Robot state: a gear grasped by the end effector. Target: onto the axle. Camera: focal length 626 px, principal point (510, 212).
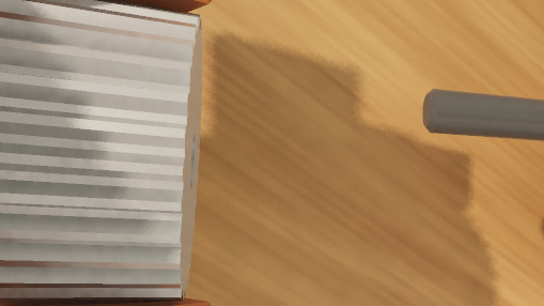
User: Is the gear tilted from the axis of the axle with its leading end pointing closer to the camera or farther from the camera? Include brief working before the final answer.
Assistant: Leading end at (192, 160)
10 mm back along its center line: (95, 153)
If it were straight, that would be at (96, 156)
The difference has a component of 0.8 px closer to the camera
At about 2.12 px/mm, that's 0.8 / 2.12 = 0.4 mm
Its rear end leans asin(0.4 / 10) = 2° that way, so its leading end points farther from the camera
So: Farther

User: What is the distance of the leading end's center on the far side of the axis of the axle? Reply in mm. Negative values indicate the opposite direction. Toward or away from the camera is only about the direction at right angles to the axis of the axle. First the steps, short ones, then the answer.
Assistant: Leading end at (192, 160), axle at (426, 110)
Gap along the axis ≈ 30.2 mm
Pushed straight on, it lands at (433, 172)
Its miss has a component of 10.7 px closer to the camera
Scale that way ≈ 1.74 px/mm
Offset = 10.7 / 1.74 = 6.1 mm
So: -6.1

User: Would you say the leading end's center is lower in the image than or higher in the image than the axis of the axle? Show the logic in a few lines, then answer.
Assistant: Leading end at (192, 160), axle at (426, 110)
Gap along the axis ≈ 30.2 mm
Pushed straight on, it lands at (433, 172)
Its miss has a component of 61.4 px down in the image
Scale that way ≈ 7.01 px/mm
Offset = 61.4 / 7.01 = 8.8 mm
So: Lower

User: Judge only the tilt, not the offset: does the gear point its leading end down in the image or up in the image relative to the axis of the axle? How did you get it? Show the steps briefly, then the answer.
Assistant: Leading end at (192, 160)
10 mm back along its center line: (95, 153)
If it were straight, that would be at (96, 156)
The difference has a component of 3.2 px up in the image
At about 8.68 px/mm, that's 3.2 / 8.68 = 0.4 mm
Its rear end leans asin(0.4 / 10) = 2° that way, so its leading end points down in the image
So: Down

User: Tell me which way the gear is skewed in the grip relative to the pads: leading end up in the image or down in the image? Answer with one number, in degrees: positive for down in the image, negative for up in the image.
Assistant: 3
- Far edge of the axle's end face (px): (422, 110)
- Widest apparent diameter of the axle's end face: 33 px
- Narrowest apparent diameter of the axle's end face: 8 px
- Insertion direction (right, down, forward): [0.93, 0.02, 0.37]
